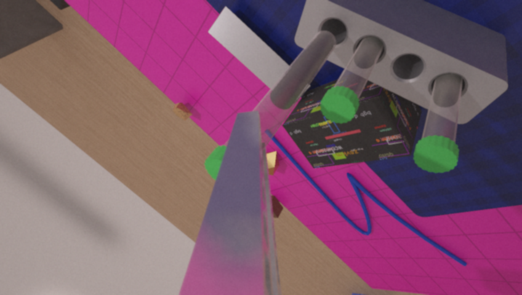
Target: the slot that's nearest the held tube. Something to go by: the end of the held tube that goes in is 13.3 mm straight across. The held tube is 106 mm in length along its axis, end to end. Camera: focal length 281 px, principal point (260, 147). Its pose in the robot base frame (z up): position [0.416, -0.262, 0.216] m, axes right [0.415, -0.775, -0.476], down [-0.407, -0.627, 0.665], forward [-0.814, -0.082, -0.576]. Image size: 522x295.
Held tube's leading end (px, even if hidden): (325, 41)
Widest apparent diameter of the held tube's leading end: 21 px
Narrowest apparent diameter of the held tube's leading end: 19 px
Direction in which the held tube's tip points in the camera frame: [0.48, -0.67, 0.57]
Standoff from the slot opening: 12 mm
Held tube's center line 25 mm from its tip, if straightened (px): (308, 62)
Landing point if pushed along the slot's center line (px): (332, 32)
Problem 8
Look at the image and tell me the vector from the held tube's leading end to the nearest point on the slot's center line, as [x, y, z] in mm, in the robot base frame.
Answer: [0.0, -0.5, 0.0]
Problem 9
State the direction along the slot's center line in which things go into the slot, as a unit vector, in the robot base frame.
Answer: [0.00, 0.00, -1.00]
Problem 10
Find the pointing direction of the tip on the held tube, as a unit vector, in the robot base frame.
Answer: [0.00, 0.00, -1.00]
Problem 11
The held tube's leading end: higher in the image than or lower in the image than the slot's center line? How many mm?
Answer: 0 mm
